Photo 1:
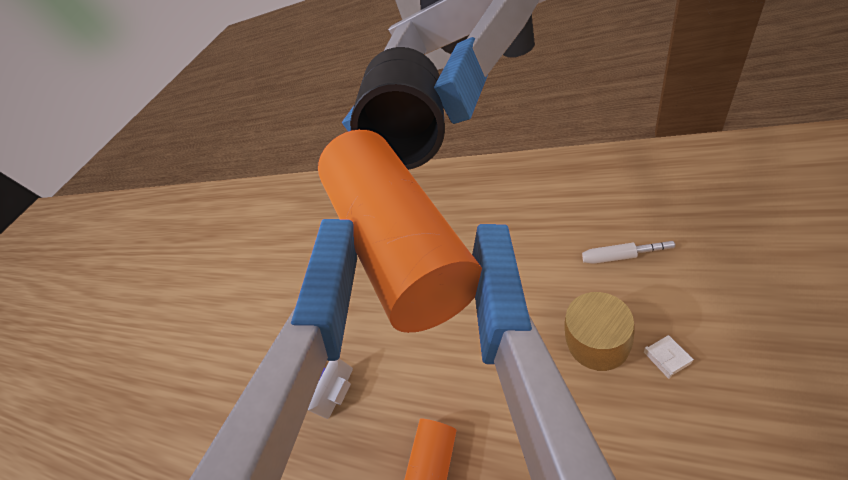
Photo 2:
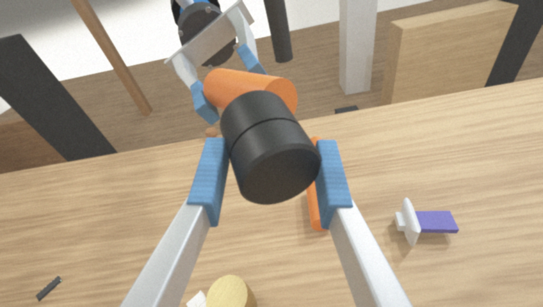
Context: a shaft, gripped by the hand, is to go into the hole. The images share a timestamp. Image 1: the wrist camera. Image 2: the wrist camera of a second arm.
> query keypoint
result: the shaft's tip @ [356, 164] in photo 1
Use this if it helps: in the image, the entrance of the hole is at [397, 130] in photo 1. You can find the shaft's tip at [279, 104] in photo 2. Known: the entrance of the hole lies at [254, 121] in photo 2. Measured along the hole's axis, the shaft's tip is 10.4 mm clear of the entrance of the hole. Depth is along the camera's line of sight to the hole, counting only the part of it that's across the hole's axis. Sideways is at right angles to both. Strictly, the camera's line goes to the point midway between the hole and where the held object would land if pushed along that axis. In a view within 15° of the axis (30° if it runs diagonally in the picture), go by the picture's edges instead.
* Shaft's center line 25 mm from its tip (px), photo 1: [380, 205]
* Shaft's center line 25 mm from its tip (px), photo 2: [253, 97]
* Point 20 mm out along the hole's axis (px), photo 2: [244, 100]
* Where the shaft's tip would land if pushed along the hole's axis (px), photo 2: [286, 114]
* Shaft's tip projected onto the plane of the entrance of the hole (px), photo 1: [359, 150]

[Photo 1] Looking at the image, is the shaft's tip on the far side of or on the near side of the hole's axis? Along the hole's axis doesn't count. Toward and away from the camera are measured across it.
Far side

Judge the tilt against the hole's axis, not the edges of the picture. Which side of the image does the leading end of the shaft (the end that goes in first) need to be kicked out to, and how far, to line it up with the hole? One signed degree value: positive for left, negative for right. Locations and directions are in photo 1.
-27°

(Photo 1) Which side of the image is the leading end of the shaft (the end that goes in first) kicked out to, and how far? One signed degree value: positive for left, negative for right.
27°
